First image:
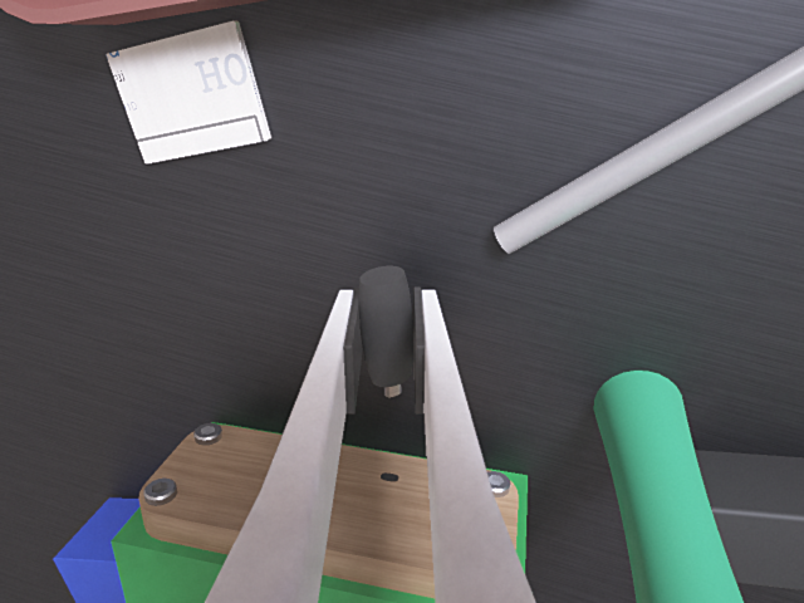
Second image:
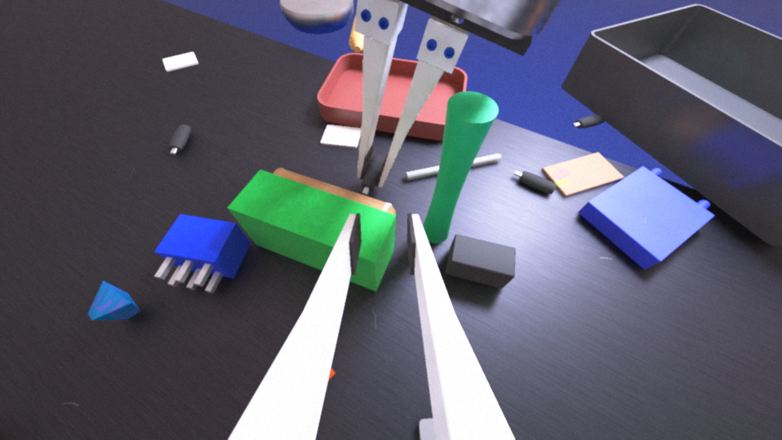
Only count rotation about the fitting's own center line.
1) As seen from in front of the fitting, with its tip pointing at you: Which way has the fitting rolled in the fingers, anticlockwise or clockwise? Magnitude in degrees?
23.4° clockwise
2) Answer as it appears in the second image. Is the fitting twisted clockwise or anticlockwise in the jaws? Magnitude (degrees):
23.4° clockwise
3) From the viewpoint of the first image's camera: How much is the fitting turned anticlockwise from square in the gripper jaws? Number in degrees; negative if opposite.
23.4
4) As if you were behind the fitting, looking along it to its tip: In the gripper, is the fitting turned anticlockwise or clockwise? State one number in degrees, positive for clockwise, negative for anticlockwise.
-23.4
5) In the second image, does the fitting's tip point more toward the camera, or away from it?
toward
